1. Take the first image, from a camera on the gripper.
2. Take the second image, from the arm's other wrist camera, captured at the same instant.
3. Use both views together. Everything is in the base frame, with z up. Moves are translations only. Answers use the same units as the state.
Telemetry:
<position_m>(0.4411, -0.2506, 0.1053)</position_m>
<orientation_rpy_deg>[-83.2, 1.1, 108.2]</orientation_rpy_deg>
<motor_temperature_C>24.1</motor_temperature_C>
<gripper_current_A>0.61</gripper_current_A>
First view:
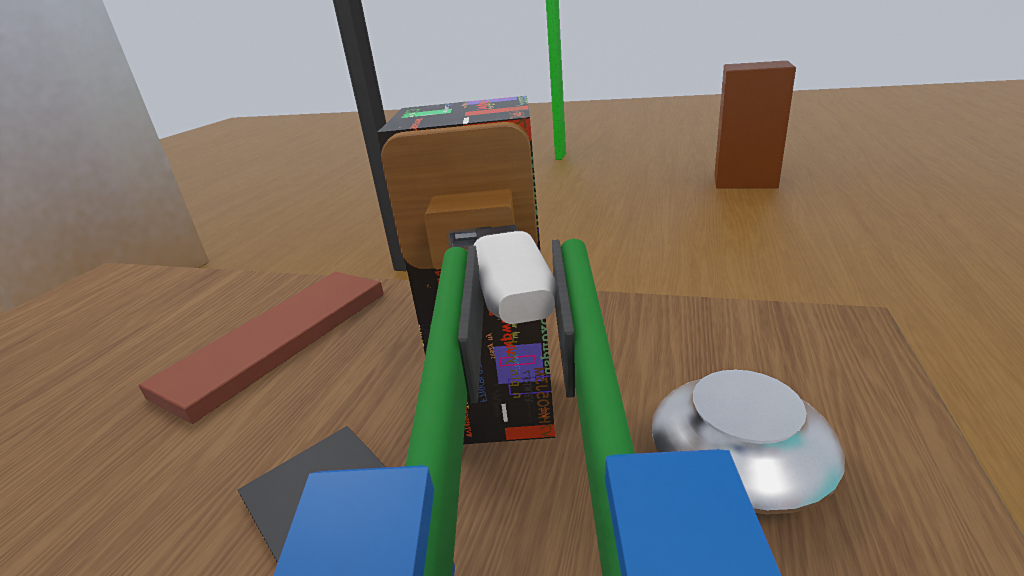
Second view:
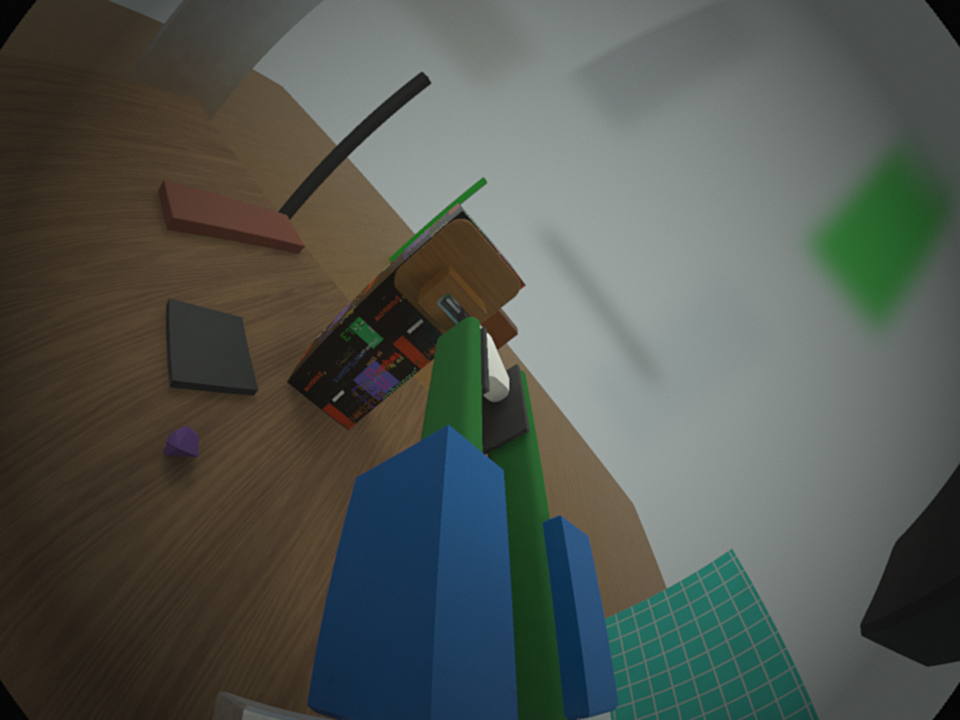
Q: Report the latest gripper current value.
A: 0.61 A

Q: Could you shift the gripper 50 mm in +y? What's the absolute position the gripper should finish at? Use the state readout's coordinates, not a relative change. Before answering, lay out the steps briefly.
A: Now at (0.4411, -0.2506, 0.1053)
Move by (0.0000, 0.0500, 0.0000)
x: 0.4411 + 0.0000 = 0.4411
y: -0.2506 + 0.0500 = -0.2006
z: 0.1053 + 0.0000 = 0.1053
Answer: (0.4411, -0.2006, 0.1053)
